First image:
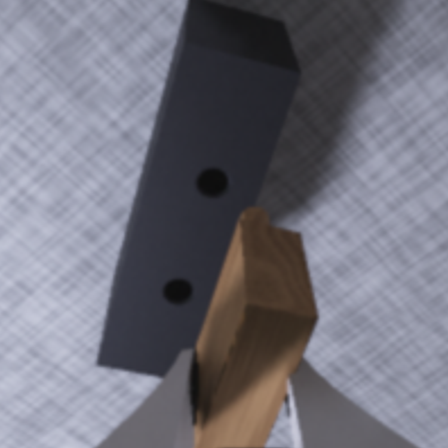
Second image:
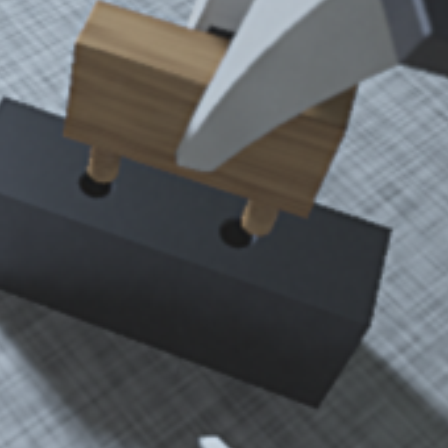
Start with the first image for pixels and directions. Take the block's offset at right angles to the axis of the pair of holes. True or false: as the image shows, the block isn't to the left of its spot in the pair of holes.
True
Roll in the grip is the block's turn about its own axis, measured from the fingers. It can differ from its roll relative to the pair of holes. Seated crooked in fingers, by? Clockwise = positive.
+21°
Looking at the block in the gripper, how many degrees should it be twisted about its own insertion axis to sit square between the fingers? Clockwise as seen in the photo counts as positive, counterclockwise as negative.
-21°
